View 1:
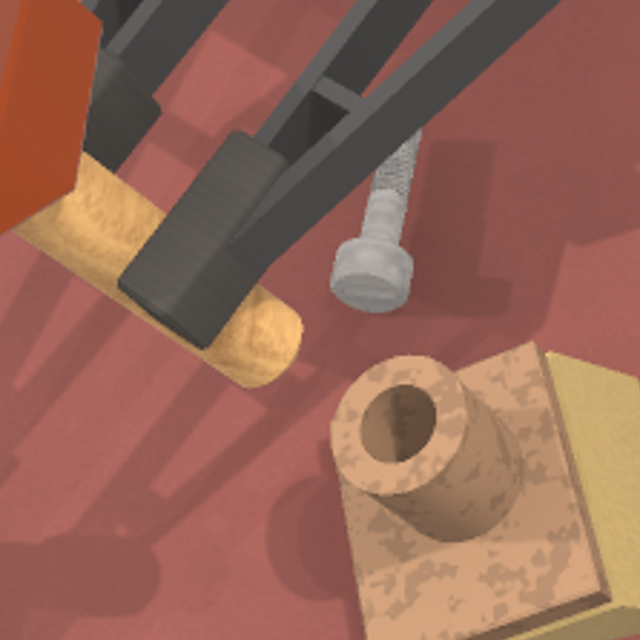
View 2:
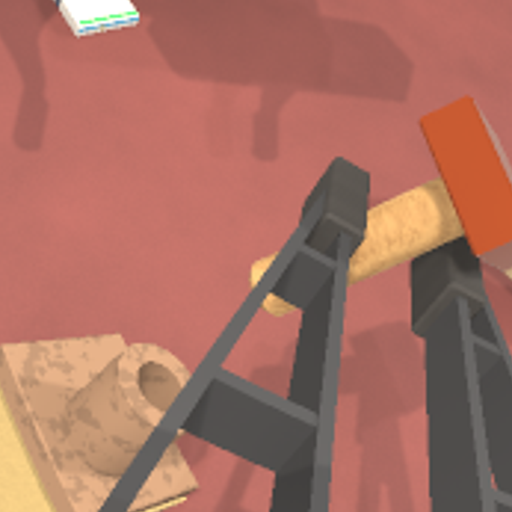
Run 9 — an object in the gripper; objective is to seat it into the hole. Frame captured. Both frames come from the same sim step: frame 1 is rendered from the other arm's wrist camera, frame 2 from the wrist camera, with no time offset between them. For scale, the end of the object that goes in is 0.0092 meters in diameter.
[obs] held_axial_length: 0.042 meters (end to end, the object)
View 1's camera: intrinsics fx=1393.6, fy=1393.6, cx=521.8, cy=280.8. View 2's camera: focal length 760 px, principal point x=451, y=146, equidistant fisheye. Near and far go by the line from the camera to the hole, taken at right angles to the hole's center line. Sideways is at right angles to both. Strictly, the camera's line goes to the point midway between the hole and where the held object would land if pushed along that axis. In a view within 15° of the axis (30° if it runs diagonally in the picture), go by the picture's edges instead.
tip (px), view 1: x=275, y=353
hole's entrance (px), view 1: x=398, y=423
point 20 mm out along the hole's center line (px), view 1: x=318, y=355
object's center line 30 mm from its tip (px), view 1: x=45, y=188
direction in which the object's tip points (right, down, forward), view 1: [0.55, 0.51, 0.66]
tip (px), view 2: x=261, y=291
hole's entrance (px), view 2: x=160, y=387
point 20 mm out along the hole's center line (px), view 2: x=234, y=327
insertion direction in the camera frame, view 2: [-0.75, 0.62, 0.22]
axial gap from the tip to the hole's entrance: 27 mm
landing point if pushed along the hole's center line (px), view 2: x=161, y=374
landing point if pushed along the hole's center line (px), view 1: x=388, y=444

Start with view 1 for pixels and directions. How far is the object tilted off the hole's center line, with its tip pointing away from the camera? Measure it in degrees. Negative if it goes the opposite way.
-15
